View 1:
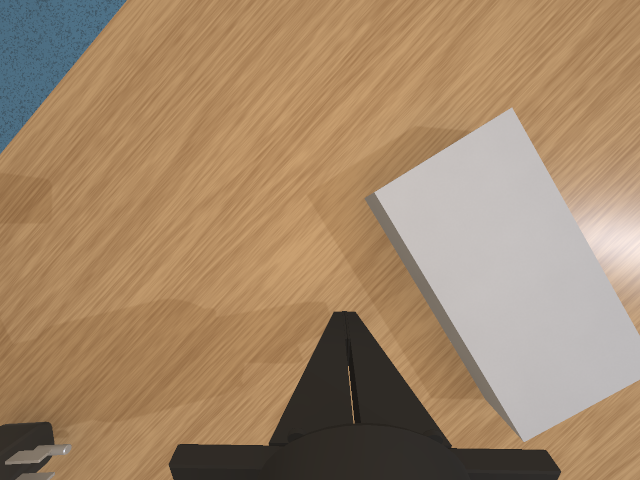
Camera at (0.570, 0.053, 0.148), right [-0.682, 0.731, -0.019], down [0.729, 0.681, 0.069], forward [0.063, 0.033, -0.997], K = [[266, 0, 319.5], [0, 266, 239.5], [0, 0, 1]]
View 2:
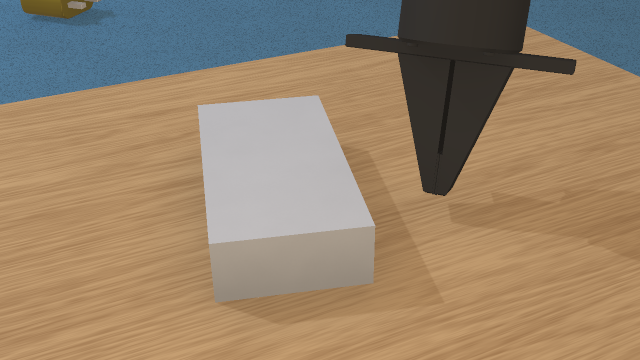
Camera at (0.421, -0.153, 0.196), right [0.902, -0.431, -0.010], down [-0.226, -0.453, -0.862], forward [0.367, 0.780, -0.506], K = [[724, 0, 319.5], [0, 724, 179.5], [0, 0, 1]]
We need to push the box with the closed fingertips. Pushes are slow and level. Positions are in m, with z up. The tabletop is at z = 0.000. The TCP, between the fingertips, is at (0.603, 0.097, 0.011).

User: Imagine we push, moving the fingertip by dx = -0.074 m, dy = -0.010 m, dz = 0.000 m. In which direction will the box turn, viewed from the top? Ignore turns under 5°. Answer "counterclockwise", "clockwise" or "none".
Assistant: clockwise

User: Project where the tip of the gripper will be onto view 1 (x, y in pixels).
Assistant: (430, 207)

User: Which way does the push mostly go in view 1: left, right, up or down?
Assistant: up

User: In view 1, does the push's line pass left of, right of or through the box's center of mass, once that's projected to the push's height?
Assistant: Left of it
